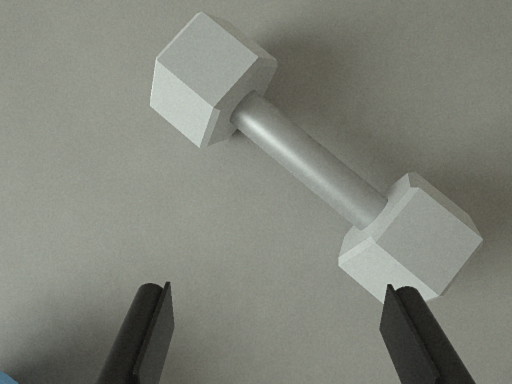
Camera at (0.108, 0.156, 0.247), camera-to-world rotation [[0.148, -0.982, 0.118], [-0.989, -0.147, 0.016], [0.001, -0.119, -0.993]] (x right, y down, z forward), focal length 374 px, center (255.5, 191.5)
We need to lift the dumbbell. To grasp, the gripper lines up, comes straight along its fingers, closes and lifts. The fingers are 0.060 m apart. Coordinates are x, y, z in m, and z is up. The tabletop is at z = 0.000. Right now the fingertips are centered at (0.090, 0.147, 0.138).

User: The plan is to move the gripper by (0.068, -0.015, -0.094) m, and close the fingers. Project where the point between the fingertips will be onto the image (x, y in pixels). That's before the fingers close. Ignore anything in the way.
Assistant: (311, 154)

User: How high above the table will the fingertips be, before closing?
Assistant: 0.043 m

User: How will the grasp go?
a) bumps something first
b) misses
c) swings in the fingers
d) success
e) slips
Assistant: e
